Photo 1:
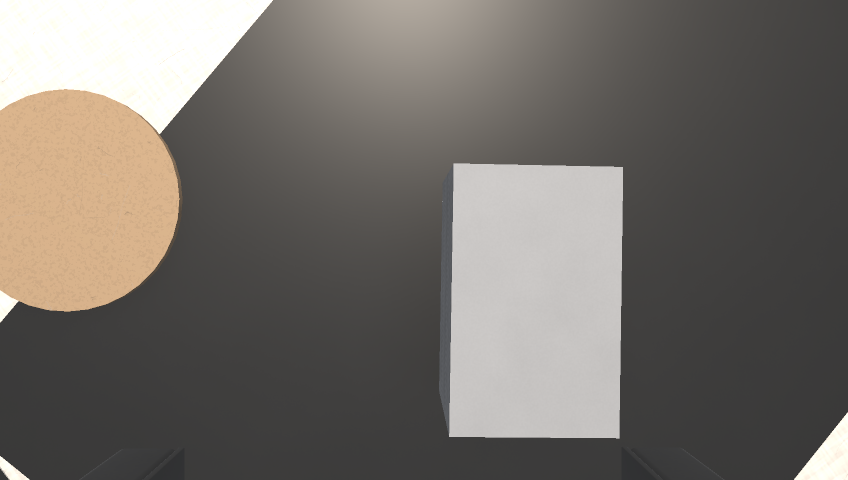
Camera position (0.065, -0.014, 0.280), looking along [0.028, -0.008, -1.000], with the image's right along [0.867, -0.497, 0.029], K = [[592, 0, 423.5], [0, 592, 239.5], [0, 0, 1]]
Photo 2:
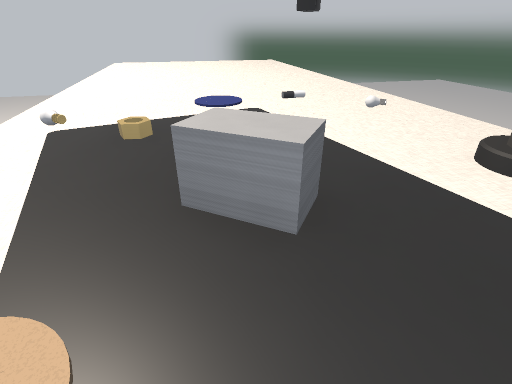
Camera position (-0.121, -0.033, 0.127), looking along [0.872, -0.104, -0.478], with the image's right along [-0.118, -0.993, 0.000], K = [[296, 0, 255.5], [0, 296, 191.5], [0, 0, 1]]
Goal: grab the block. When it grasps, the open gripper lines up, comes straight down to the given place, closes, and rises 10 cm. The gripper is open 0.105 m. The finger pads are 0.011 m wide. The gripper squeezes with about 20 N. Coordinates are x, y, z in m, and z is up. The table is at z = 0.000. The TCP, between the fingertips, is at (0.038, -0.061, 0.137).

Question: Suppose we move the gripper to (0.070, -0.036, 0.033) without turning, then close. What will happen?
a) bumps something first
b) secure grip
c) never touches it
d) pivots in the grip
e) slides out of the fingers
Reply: a
